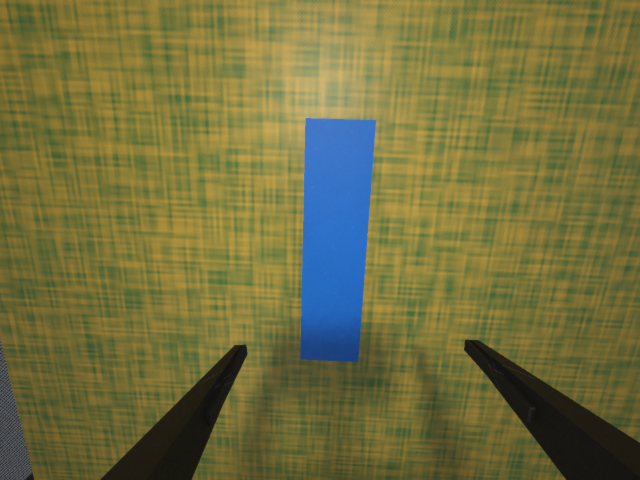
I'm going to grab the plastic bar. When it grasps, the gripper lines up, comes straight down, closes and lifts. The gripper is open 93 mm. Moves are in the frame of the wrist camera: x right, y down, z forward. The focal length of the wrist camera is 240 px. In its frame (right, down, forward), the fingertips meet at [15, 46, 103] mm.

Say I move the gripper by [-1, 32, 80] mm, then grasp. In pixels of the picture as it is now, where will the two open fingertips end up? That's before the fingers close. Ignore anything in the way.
[277, 342] and [399, 340]

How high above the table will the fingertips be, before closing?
9 mm

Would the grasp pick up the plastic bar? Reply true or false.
true

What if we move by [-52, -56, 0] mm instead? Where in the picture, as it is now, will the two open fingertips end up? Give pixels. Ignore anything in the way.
[128, 221] and [342, 213]

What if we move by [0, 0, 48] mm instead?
[270, 314] and [417, 310]

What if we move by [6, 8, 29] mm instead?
[273, 340] and [443, 336]

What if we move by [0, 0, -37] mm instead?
[208, 407] and [544, 402]
